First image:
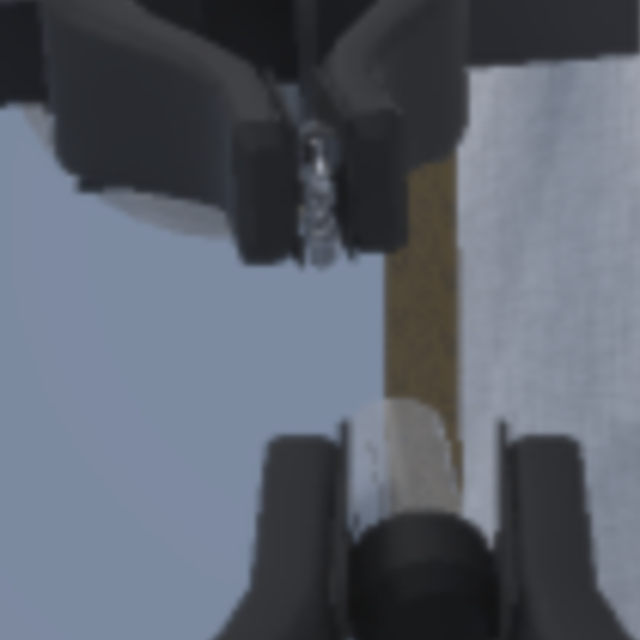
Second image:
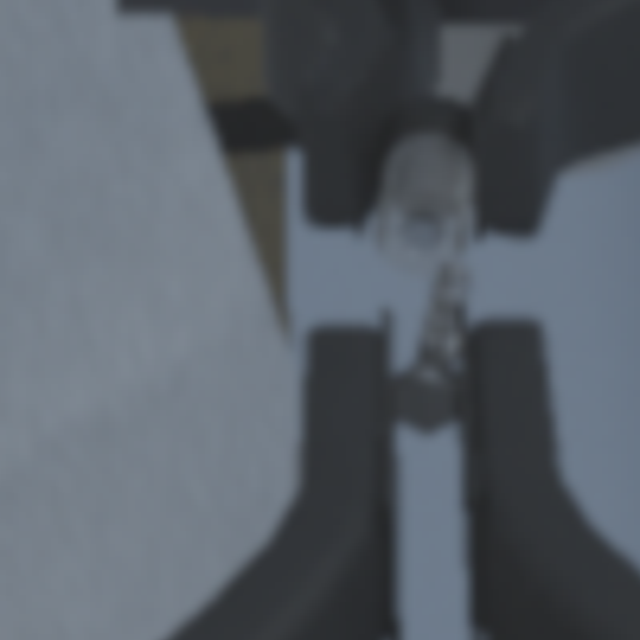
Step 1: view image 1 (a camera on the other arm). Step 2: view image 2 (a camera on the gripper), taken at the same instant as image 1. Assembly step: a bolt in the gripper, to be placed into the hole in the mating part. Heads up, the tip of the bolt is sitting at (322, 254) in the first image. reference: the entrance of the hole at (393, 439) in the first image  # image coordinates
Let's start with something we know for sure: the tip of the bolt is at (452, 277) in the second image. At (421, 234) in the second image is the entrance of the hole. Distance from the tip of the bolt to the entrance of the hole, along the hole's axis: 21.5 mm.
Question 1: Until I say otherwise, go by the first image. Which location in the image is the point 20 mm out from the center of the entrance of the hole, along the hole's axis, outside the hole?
(367, 310)
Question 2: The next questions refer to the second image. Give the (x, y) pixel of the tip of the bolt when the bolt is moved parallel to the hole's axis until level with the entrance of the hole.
(462, 178)
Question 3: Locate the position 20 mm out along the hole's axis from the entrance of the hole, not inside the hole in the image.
(407, 330)
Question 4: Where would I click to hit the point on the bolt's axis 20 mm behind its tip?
(427, 392)
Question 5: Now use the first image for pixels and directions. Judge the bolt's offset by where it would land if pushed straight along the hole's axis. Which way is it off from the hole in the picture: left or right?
Left
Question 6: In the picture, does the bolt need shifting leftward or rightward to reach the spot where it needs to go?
It needs shifting rightward.
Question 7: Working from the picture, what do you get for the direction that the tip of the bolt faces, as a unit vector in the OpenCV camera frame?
[0.08, 0.50, -0.86]
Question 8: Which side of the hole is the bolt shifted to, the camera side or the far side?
The camera side, 5.9 mm.
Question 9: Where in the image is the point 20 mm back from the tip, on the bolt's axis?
(315, 151)
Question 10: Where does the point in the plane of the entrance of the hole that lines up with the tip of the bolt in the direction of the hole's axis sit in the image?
(345, 389)
